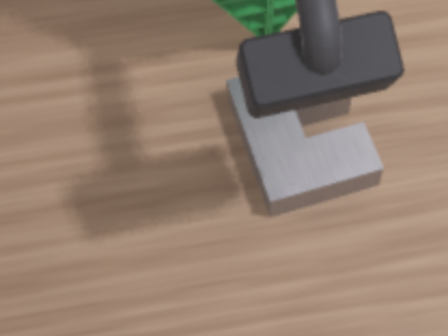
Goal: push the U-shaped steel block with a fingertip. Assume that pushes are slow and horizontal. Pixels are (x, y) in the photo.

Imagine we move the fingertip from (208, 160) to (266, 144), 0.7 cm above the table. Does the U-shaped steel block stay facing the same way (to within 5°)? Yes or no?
Yes
